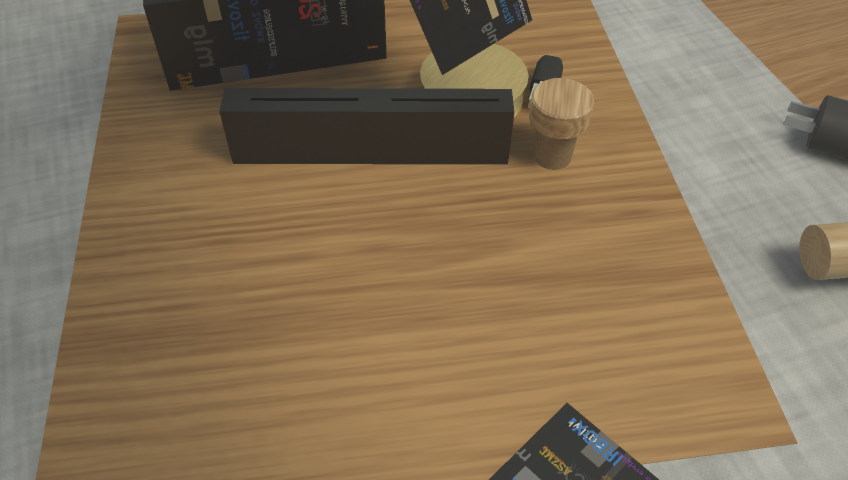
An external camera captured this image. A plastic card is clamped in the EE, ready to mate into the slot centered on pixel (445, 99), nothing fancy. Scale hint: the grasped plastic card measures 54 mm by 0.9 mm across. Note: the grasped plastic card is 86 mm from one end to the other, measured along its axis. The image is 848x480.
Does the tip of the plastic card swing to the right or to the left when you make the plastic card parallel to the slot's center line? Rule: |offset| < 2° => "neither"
left

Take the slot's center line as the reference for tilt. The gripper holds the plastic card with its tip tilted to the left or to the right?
The tip is tilted to the right.

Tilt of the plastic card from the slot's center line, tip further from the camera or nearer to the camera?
further

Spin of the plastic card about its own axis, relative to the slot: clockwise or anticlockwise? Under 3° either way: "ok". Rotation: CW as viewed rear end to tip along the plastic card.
anticlockwise

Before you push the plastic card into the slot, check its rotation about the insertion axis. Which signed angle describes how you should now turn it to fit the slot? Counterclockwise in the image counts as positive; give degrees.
-25°

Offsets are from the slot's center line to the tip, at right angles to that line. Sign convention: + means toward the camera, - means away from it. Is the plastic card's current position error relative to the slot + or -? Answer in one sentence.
The error is -.

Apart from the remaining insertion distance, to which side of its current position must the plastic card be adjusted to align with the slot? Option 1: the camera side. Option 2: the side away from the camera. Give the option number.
1
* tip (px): [487, 47]
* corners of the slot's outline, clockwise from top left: [391, 97], [498, 98], [498, 101], [391, 100]
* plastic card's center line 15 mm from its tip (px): [478, 24]
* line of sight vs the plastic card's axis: 53°
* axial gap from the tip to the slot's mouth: 20.4 mm
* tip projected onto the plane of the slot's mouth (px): [484, 79]
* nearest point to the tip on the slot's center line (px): [446, 67]
